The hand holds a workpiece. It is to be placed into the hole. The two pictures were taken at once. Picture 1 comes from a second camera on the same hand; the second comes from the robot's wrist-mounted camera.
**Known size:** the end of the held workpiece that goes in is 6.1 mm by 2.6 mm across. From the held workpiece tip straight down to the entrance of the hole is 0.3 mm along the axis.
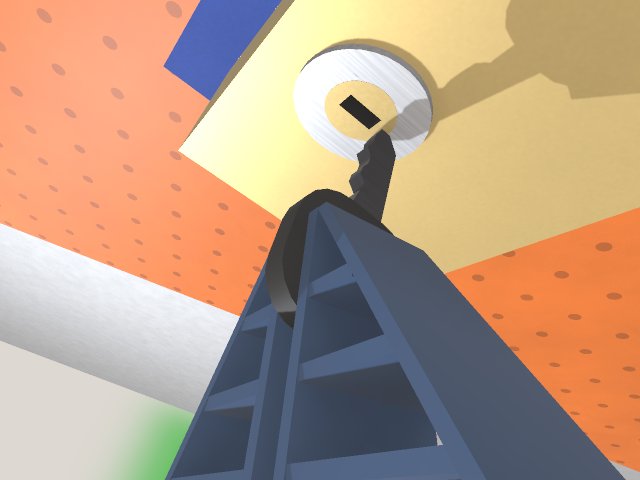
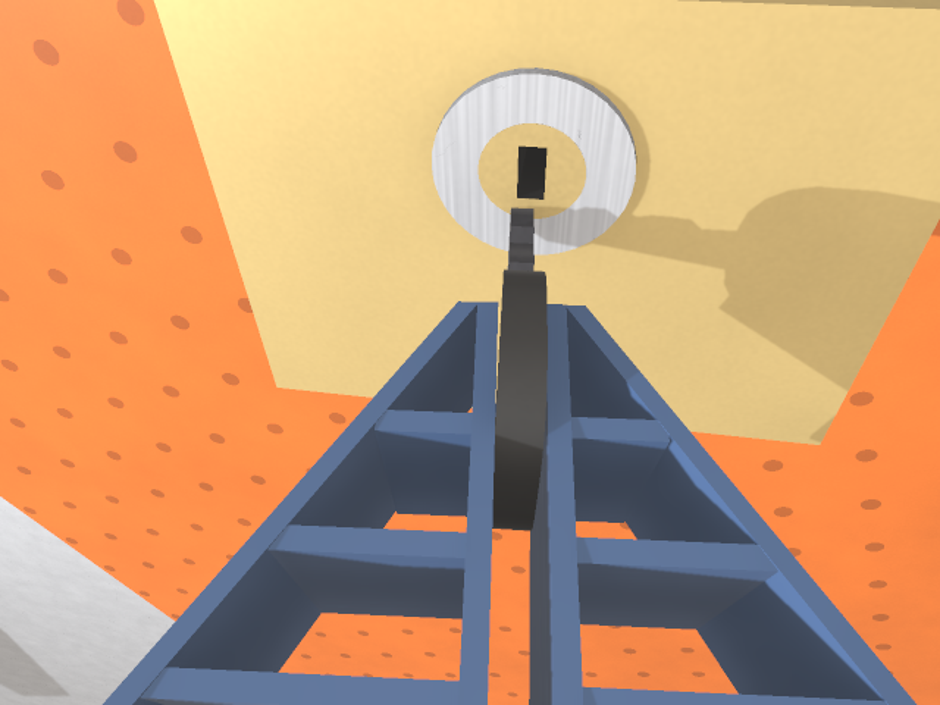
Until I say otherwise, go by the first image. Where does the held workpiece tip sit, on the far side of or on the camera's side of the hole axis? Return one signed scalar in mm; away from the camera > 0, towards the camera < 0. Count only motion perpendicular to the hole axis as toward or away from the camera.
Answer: +3.3
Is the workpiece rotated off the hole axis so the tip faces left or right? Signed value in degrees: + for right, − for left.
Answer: -2
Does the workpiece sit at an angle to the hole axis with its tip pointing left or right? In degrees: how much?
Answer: left, 2°
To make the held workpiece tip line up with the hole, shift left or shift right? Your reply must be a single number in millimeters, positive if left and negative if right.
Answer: +4.4
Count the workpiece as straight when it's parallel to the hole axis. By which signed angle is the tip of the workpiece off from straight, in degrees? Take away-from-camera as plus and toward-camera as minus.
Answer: +5°
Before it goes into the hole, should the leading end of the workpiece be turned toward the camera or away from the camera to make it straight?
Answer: toward
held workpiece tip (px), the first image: (380, 136)
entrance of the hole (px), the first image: (360, 112)
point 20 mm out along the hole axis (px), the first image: (325, 205)
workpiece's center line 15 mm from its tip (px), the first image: (363, 199)
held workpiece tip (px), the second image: (521, 215)
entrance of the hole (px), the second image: (531, 173)
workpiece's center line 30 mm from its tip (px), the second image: (516, 410)
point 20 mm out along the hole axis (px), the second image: (510, 288)
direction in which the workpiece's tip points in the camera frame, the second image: [0.07, -0.71, 0.71]
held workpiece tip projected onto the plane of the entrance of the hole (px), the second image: (521, 213)
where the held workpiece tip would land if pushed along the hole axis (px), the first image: (380, 135)
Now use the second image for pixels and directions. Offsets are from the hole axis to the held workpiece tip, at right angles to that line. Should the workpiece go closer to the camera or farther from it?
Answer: Closer
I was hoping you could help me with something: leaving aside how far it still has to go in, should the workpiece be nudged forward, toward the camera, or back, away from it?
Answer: forward
